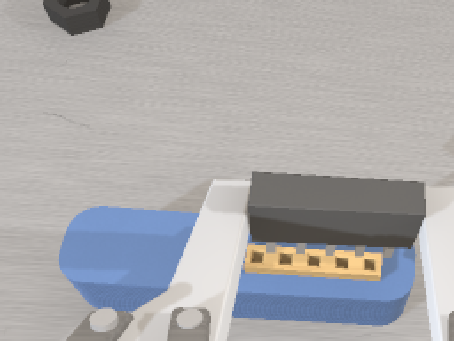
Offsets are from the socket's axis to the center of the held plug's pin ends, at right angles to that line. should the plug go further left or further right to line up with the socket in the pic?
further left

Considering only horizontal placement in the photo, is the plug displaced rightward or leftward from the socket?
It's displaced rightward.

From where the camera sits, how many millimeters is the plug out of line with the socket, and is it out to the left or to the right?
4.3 mm, to the right

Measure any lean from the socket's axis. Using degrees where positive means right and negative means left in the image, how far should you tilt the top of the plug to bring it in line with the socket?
-2°

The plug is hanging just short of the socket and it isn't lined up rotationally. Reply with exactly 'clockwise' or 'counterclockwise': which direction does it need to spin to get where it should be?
clockwise

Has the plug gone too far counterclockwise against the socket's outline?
Yes

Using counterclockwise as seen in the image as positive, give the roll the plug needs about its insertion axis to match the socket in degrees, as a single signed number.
-3
